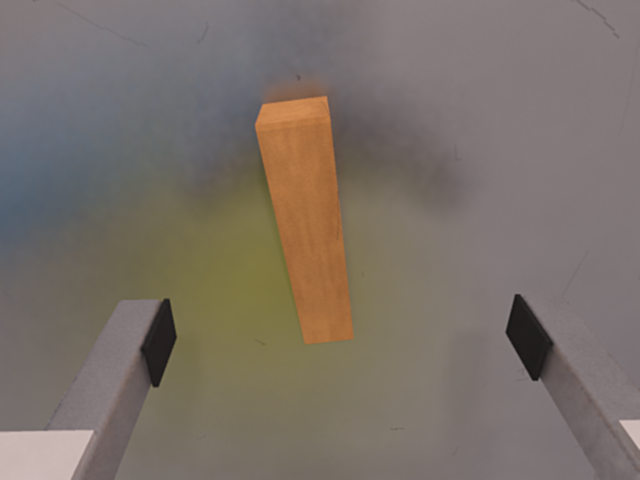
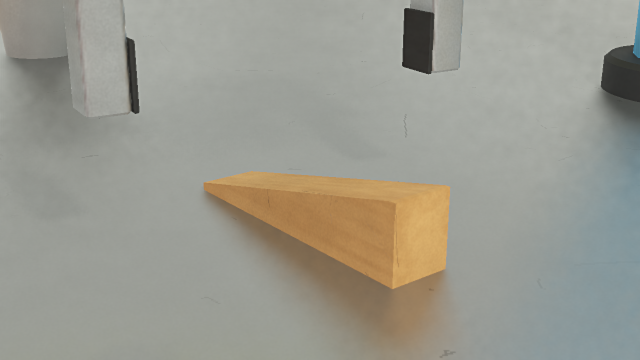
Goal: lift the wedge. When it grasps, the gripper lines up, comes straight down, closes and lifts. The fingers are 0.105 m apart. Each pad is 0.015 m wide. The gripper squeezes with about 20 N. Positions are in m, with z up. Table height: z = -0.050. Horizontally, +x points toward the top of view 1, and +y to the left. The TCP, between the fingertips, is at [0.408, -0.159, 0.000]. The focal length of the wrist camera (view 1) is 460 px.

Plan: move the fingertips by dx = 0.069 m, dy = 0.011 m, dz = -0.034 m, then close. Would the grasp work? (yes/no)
no

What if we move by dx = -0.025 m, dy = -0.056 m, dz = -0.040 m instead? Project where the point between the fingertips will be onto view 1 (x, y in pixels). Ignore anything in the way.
[469, 299]

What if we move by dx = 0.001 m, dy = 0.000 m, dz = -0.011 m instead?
[340, 292]

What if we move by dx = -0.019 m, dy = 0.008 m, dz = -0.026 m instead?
[315, 313]

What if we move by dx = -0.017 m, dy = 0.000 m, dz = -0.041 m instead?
[335, 286]
